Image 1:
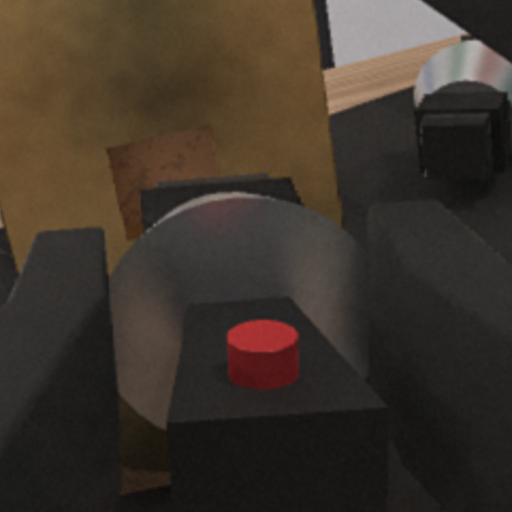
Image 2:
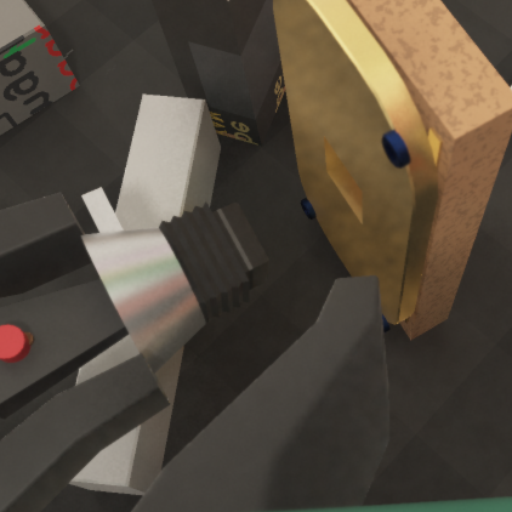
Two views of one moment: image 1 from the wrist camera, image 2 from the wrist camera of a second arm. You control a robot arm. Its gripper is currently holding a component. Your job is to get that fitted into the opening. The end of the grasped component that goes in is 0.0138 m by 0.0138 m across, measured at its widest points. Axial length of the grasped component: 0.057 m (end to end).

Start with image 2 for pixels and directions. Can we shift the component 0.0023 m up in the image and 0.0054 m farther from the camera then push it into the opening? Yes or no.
No. Swing the component's back end 3° down in the image and 4° farther from the camera, pivoting on its tip. Twist it 7° counterclockwise, as seen from its back end. Then make that move, and guide it straight in.
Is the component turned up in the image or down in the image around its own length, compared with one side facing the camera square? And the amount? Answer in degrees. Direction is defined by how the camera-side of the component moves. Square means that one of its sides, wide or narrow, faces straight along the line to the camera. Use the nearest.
17° up
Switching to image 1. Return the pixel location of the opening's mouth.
x=168, y=184
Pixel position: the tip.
x=214, y=226
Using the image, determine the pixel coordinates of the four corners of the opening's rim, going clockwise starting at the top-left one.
x=105, y=148, x=211, y=124, x=228, y=219, x=126, y=241
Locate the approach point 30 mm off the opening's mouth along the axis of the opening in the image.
x=191, y=281
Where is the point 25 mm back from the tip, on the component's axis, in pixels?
x=235, y=309
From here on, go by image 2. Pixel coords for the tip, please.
x=253, y=242
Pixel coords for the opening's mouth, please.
x=343, y=181
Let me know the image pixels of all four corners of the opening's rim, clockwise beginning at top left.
x=323, y=135, x=362, y=191, x=362, y=224, x=326, y=171
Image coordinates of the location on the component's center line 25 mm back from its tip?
x=138, y=295
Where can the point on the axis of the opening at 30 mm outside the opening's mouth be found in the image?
x=220, y=247
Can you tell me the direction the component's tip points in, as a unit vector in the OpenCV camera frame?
[0.86, -0.44, 0.26]
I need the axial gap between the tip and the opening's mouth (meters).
0.0240
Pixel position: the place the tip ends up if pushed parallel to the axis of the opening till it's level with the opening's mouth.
x=353, y=187
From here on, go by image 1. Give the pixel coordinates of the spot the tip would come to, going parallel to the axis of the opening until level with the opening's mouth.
x=192, y=154
